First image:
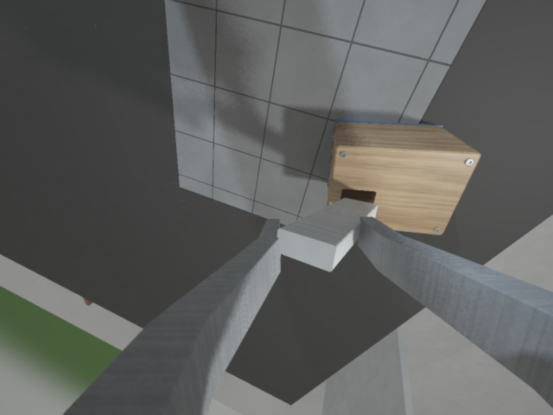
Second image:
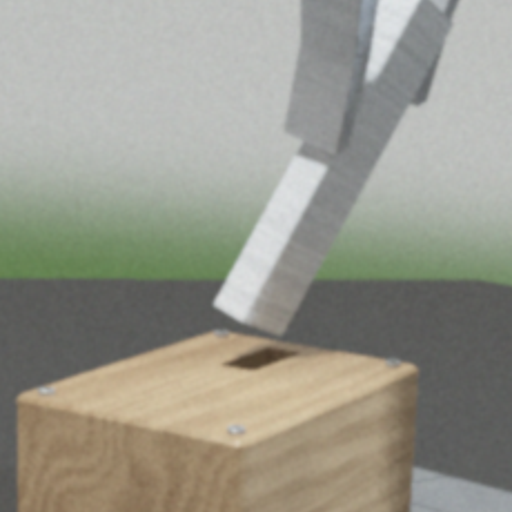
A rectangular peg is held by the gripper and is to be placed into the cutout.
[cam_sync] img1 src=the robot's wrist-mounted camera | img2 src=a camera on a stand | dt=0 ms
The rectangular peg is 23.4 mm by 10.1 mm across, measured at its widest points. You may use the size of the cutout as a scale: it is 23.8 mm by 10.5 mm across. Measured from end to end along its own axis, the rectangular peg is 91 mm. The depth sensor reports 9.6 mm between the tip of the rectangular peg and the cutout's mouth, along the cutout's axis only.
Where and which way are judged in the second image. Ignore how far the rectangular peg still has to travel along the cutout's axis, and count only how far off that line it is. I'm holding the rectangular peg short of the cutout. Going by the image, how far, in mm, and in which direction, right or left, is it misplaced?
4 mm, left
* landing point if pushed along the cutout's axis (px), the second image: [247, 357]
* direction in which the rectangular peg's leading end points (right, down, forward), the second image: [-0.48, 0.87, 0.08]
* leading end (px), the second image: [248, 320]
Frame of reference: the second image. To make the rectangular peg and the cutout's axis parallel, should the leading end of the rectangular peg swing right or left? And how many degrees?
right, 27°
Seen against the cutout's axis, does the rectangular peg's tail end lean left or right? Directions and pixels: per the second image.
right
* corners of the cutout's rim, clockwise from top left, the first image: [341, 188], [376, 191], [373, 204], [339, 201]
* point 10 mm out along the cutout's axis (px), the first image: [359, 203]
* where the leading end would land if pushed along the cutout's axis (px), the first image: [357, 201]
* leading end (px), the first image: [358, 208]
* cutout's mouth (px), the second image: [261, 358]
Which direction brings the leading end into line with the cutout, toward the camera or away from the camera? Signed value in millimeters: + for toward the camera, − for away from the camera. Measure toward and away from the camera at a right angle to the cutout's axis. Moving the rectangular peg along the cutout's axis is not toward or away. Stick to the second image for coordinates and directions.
1
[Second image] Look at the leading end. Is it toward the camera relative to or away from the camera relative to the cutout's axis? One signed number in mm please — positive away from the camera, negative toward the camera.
1
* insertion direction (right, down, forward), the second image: [-0.04, 0.97, 0.24]
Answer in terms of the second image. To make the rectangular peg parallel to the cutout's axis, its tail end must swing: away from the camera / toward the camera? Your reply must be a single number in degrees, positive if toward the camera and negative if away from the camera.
8
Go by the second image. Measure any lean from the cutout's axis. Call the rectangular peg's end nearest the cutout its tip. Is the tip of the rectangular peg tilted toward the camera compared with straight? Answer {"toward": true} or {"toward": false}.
{"toward": true}
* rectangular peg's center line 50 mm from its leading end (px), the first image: [337, 224]
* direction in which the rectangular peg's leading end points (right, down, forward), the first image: [0.51, -0.18, 0.84]
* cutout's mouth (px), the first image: [357, 196]
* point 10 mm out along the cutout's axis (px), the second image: [262, 320]
